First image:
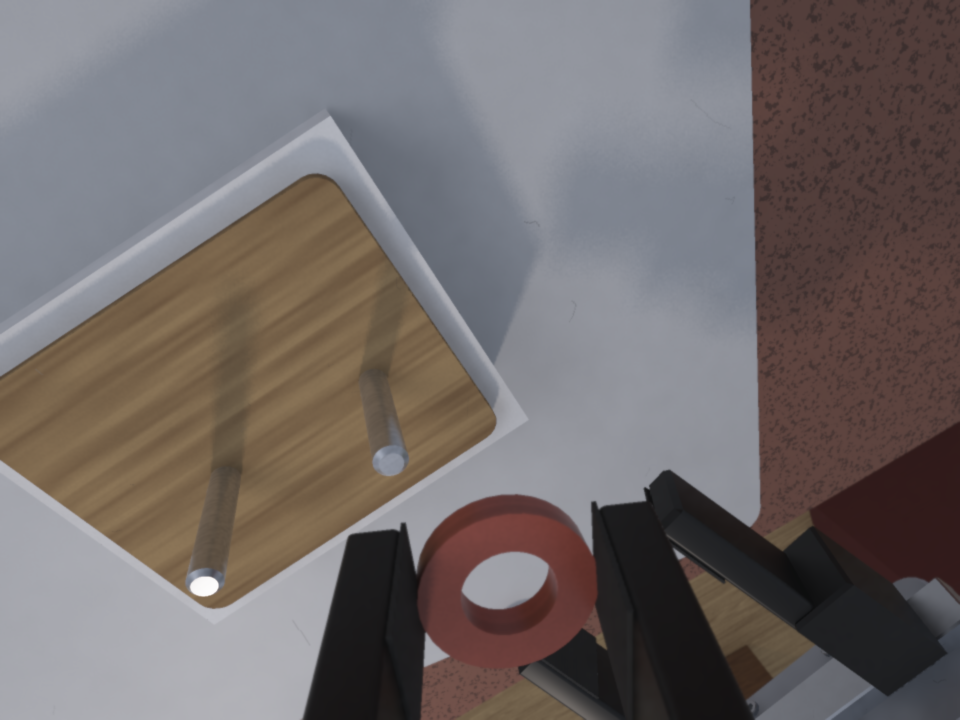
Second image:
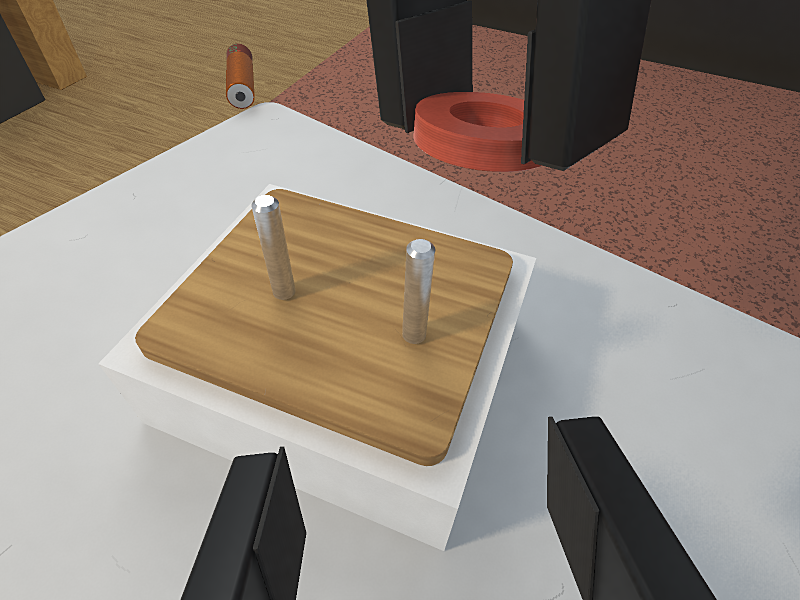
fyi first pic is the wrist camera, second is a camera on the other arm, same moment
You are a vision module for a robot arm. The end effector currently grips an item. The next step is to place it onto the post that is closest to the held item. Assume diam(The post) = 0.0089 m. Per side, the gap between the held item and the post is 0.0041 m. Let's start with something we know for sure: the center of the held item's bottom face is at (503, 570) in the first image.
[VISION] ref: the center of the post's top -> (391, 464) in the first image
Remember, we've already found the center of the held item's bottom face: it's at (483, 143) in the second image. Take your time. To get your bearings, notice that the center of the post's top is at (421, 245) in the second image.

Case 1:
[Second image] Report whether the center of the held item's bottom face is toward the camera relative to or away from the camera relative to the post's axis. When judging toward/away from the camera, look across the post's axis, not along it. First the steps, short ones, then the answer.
The second image: leading end at (483, 143), post at (421, 245)
The first image: leading end at (503, 570), post at (391, 464)
Let g be the gap along the axis, d the offset away from the second image's camera, and s the offset to the right in the second image
s ≈ 12.7 mm
In the second image it looks 24.2 mm out along the axis: 0.73 g + 0.68 d - 0.04 s = 24.2
In the first image it looks 23.7 mm out along the axis: 0.58 g - 0.65 d - 0.49 s = 23.7
Solving: g = 41.9 mm, d = -8.6 mm
=> toward

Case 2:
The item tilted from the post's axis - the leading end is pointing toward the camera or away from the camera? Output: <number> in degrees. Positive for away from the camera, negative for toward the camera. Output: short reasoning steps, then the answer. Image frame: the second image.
Leading end at (483, 143)
10 mm back along its center line: (490, 97)
If it were straight, that would be at (490, 101)
The difference has a component of 4.4 px away from the camera
At about 2.28 px/mm, that's 4.4 / 2.28 = 1.9 mm
Its rear end leans asin(1.9 / 10) = 11° that way, so its leading end points toward the camera
=> -11
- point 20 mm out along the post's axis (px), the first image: (403, 518)
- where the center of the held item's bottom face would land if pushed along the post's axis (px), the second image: (461, 271)
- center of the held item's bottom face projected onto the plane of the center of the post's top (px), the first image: (453, 446)

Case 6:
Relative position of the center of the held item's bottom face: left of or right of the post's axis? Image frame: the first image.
right

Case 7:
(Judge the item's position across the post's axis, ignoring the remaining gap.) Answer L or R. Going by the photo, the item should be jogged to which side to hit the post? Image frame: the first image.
L
